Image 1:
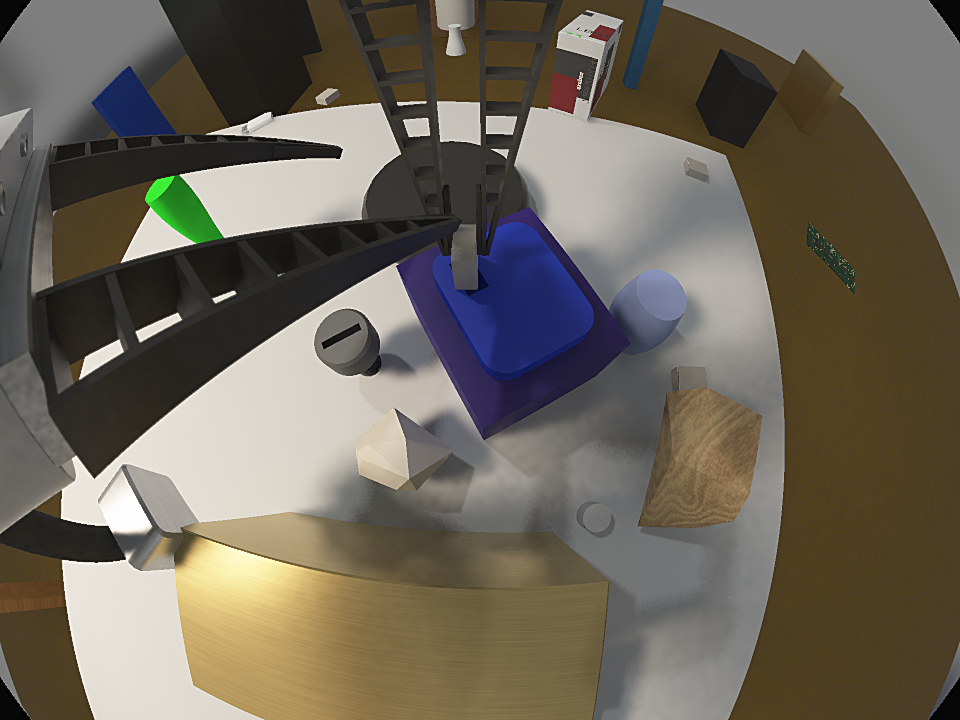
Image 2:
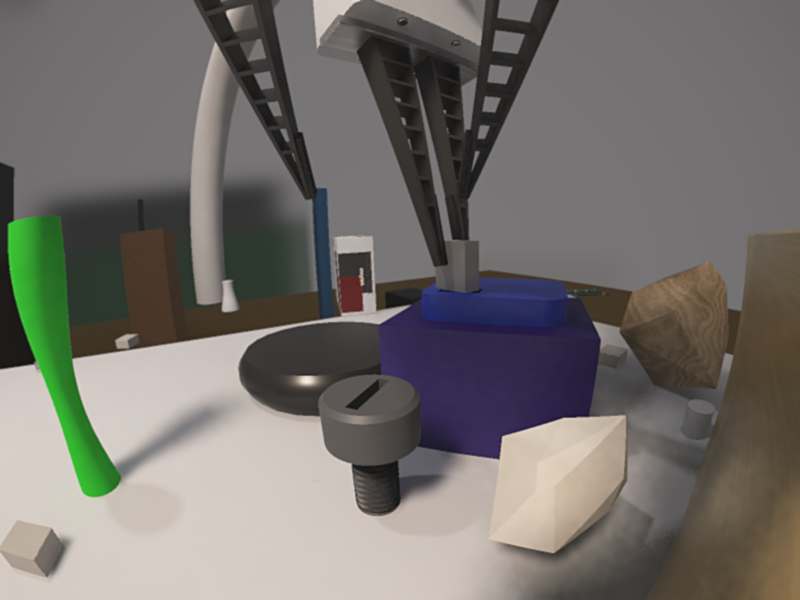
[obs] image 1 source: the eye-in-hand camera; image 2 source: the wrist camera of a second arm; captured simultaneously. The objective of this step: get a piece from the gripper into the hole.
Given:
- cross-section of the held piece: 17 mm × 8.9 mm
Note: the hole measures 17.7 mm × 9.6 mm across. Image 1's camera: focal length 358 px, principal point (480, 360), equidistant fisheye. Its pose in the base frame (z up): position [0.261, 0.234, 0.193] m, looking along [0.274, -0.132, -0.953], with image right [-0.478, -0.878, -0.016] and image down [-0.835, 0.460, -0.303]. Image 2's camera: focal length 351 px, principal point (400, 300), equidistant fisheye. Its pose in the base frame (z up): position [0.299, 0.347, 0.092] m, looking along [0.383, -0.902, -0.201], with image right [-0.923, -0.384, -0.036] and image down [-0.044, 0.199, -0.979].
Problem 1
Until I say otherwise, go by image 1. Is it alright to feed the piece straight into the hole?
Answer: Not yet. Roll the piece 29° counterclockwise, as seen from its back end. Move the piece 0.6 mm right and 1.5 mm closer to the camera. Then slide it straight in.
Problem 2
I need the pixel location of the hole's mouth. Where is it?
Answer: (468, 274)
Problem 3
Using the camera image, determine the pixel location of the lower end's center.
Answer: (466, 271)
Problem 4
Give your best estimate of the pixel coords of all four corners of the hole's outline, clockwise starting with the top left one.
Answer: (448, 264), (468, 254), (489, 286), (468, 296)
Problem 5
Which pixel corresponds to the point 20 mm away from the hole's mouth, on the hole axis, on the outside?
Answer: (466, 246)
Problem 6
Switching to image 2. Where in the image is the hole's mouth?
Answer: (460, 290)
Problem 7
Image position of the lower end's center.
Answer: (457, 289)
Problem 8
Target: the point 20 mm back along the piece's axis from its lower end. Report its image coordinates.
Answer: (456, 242)
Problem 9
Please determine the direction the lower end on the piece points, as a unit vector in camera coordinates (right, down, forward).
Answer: [0.04, 0.98, 0.20]
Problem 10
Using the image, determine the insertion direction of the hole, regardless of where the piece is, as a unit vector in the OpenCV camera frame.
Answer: [0.04, 0.98, 0.20]
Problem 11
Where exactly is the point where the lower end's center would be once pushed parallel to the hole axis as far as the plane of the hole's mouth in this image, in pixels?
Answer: (457, 290)
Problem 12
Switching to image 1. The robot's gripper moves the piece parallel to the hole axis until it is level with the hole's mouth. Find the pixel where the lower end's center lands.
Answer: (466, 271)
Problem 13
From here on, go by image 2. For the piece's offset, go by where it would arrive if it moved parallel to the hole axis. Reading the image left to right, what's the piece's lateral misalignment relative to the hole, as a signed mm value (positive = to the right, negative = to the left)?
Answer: -1.6 mm
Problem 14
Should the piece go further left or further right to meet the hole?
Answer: right
